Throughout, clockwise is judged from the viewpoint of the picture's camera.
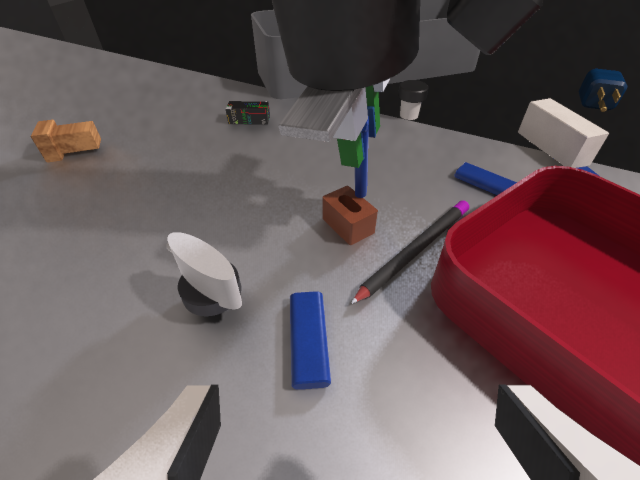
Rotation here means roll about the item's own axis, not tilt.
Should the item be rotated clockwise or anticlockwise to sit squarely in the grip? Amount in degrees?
16° clockwise
